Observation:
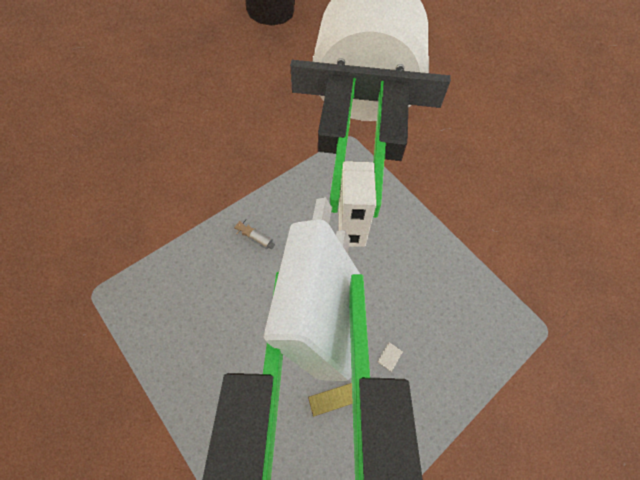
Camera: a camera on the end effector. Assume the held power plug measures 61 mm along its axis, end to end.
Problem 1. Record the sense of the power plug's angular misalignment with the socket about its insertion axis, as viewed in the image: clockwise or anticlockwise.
anticlockwise
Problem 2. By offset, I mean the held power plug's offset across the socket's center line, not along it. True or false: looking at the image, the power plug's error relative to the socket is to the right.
False
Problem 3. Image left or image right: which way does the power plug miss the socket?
Image left
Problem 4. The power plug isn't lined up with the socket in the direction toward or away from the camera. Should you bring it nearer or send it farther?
Farther
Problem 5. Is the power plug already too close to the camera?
Yes
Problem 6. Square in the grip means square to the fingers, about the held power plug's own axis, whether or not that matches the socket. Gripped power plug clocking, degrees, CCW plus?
+24°
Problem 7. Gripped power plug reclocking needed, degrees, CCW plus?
-24°
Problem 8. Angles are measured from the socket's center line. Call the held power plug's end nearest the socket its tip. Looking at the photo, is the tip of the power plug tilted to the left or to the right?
To the right.
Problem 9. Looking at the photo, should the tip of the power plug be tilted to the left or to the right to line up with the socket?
To the left.
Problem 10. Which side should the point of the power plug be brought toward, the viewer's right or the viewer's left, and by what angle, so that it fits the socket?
The viewer's left, 7°
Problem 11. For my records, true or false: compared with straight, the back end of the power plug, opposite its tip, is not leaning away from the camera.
True
